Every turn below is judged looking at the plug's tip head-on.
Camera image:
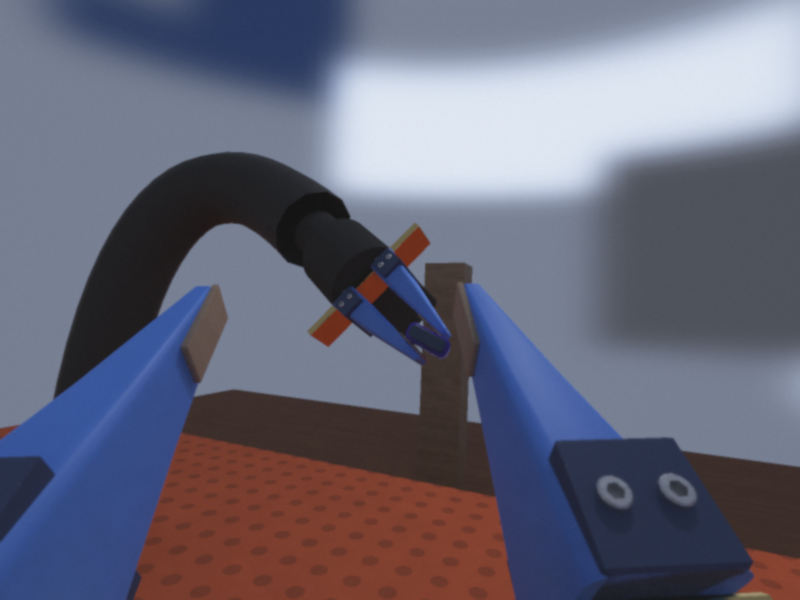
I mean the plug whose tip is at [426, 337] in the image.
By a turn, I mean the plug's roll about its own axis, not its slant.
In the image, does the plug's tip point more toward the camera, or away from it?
toward
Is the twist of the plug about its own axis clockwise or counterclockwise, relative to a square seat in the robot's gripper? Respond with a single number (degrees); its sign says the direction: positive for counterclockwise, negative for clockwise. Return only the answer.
15
